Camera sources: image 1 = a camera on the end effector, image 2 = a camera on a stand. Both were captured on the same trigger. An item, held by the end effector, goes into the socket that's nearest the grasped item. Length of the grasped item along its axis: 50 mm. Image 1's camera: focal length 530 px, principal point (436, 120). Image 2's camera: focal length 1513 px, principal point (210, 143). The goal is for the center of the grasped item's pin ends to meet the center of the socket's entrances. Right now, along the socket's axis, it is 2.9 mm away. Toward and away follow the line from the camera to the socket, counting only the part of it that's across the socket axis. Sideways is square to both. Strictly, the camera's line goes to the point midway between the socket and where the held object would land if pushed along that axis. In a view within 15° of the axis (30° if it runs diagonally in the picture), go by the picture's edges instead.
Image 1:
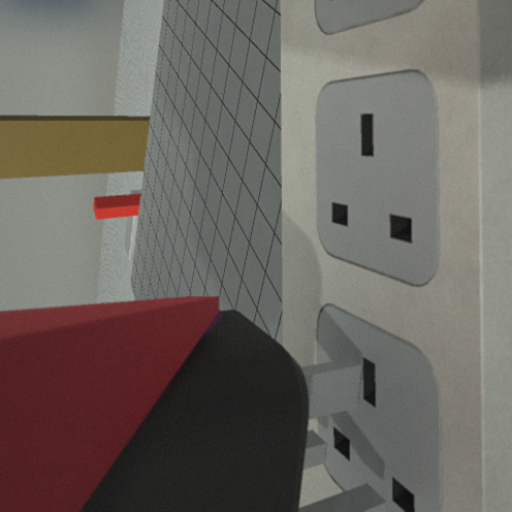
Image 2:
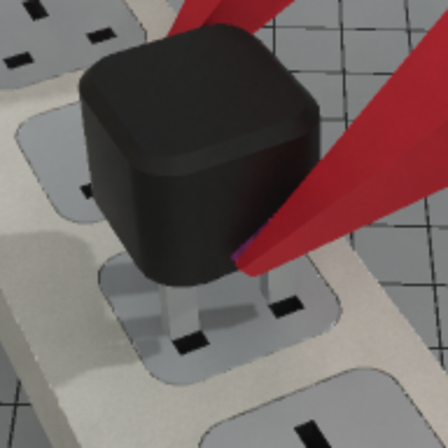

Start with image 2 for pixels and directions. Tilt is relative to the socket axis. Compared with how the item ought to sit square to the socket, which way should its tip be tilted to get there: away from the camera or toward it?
Away from the camera
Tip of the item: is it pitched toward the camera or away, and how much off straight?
Toward, 6°
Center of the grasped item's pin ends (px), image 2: (211, 285)
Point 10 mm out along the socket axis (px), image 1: (323, 439)
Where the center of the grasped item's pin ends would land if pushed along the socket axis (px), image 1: (364, 415)
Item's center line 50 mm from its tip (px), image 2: (196, 87)
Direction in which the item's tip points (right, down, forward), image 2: [0.06, 0.80, 0.60]
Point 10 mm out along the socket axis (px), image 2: (218, 260)
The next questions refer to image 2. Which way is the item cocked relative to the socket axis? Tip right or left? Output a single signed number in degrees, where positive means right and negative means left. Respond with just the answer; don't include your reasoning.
+4
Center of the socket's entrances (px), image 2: (218, 292)
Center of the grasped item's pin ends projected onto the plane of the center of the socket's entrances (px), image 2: (211, 294)
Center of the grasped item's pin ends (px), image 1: (352, 421)
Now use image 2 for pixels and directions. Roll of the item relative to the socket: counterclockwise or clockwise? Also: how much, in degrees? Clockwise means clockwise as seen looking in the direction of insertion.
Clockwise, 1°
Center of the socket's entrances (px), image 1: (369, 420)
